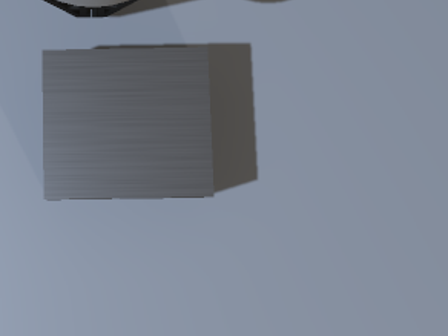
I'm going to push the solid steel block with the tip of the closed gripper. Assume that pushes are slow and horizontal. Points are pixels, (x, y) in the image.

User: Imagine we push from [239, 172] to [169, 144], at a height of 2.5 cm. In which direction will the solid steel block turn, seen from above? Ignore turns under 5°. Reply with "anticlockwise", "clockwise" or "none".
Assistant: none
